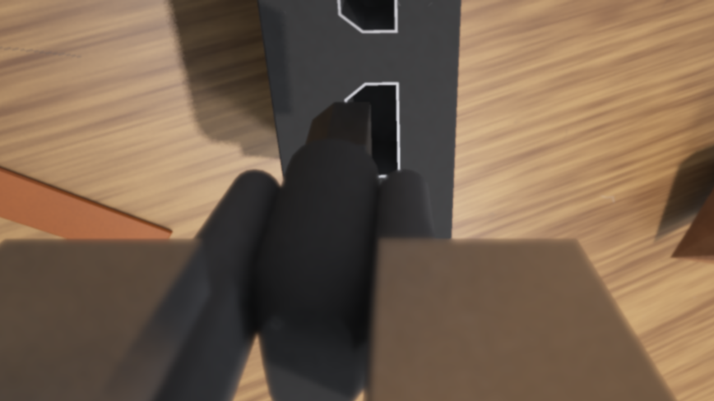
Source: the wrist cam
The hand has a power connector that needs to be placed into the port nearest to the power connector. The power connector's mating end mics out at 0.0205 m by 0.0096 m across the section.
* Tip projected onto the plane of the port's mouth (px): (352, 98)
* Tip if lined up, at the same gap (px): (368, 196)
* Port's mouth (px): (373, 132)
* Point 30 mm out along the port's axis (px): (368, 209)
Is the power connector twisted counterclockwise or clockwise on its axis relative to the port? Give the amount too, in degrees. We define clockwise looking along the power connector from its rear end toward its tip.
Clockwise, 1°
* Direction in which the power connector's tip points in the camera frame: [0.00, -0.54, 0.84]
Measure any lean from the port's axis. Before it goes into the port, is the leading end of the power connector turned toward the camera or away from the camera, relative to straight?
away
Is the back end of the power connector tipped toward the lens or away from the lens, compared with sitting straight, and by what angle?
Toward the lens, 2°
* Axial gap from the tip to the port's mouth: 25.7 mm
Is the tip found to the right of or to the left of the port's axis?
Left
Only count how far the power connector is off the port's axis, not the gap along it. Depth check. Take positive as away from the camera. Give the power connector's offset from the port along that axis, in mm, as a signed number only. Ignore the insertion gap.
-7.0
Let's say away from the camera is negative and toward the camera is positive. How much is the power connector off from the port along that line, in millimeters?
+7.0 mm
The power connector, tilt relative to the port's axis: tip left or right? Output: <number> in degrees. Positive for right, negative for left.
0
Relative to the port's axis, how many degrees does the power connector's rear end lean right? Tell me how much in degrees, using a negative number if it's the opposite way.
0
